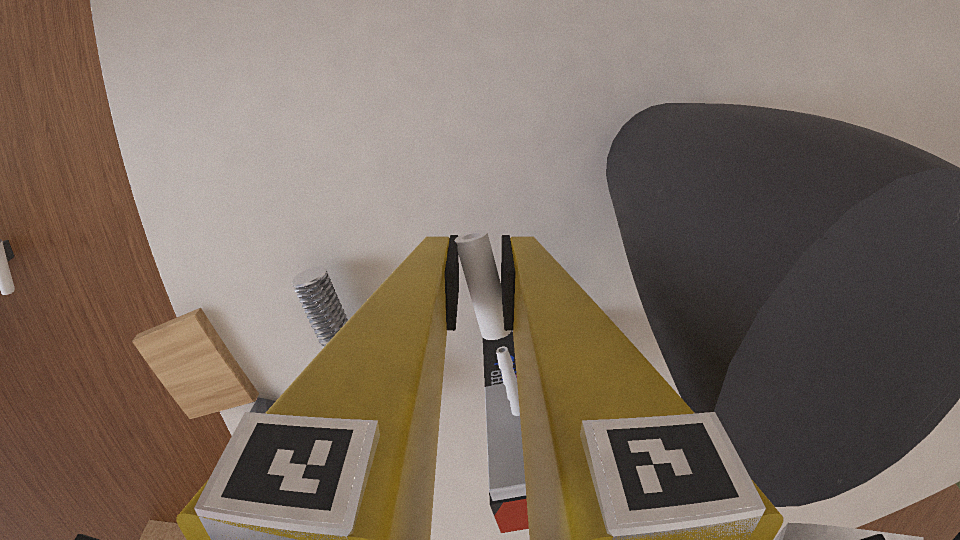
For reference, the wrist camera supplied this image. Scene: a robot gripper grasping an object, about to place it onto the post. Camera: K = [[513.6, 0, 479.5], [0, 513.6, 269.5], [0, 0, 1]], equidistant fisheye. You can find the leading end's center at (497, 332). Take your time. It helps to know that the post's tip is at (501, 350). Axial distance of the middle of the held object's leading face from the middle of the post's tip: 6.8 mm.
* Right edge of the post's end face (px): (507, 348)
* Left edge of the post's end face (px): (496, 351)
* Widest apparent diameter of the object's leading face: 31 px
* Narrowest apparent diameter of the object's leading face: 14 px
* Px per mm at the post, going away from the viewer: 1.9
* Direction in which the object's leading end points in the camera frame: [0.25, 0.91, 0.33]
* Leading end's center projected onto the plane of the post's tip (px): (501, 349)
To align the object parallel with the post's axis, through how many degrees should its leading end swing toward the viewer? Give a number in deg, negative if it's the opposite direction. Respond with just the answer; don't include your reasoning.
-7
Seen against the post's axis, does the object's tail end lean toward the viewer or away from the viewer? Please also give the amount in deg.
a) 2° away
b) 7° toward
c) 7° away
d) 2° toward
c
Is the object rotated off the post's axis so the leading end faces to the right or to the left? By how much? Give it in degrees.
0°
